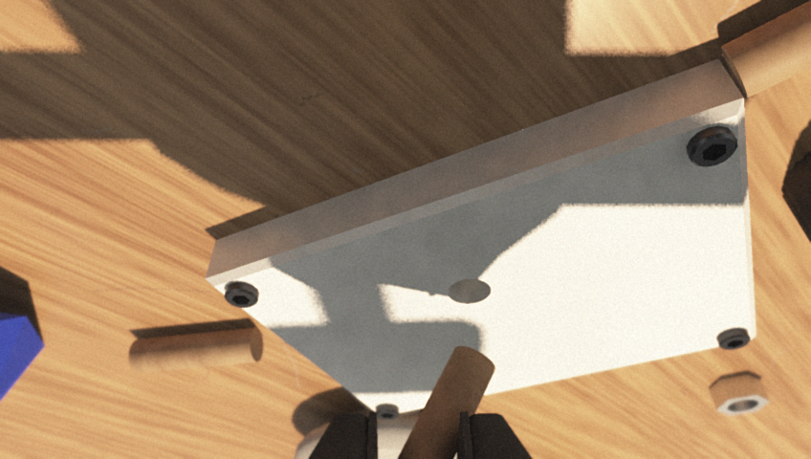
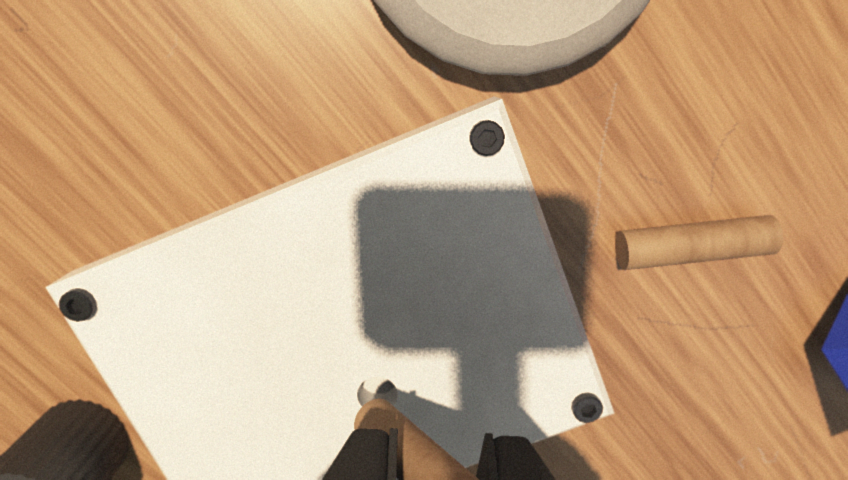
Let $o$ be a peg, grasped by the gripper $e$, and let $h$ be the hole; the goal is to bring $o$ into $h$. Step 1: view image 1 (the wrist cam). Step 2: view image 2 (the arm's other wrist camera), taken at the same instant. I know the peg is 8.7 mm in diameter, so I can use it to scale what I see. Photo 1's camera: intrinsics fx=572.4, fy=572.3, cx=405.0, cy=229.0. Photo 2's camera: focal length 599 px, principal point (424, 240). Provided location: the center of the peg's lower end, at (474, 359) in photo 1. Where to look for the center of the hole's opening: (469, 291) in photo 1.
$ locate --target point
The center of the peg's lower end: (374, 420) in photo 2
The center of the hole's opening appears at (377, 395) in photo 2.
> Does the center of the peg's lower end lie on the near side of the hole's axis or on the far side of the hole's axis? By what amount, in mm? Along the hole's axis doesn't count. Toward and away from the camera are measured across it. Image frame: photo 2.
3 mm to the near side

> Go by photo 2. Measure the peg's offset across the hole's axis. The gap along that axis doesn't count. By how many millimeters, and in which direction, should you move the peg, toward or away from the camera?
3 mm away from the camera

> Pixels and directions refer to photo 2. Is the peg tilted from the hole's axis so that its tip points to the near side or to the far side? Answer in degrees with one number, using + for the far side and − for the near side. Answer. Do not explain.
+7.2

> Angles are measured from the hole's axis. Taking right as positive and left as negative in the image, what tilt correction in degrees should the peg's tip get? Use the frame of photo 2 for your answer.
28.5°

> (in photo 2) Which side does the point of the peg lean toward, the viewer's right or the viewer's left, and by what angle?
The viewer's left, 28.5°

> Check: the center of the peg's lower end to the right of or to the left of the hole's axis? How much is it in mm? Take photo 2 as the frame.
0 mm

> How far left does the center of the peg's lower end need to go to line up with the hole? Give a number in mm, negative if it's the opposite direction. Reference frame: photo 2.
0

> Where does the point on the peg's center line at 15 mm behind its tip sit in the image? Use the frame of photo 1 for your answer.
(440, 429)

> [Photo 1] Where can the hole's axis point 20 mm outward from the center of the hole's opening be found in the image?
(477, 382)

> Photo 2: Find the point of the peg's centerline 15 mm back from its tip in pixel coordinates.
(412, 456)

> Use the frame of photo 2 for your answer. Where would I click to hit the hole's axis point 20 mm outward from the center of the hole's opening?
(373, 451)

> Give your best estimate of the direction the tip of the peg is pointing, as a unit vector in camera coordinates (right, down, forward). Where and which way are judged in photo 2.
[-0.52, -0.17, 0.84]

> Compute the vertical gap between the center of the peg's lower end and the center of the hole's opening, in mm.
14

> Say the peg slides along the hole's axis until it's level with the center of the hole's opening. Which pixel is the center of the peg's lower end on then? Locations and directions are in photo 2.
(377, 383)

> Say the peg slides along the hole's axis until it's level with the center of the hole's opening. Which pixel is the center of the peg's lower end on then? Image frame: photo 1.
(469, 299)

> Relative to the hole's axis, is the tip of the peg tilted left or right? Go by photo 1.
Right

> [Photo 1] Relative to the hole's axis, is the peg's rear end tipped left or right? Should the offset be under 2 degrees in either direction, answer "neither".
Left
